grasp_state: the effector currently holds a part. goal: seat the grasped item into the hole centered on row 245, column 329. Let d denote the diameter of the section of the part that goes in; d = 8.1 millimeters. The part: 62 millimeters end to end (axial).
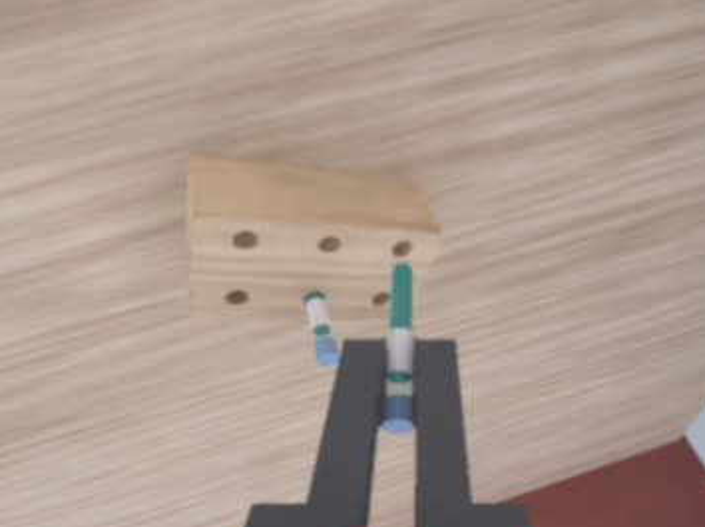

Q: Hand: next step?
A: Tilt the part's tail end 17° right, pivoting on its tip. Move the part 24.5 mm left and 17.3 mm farther from the camera. Then push it straight in.
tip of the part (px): [402, 263]
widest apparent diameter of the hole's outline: 23 px
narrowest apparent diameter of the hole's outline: 16 px
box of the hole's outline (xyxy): [318, 237, 340, 253]
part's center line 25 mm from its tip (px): [401, 320]
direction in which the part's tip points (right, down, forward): [0.00, -0.82, 0.58]
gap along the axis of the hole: 37.0 mm
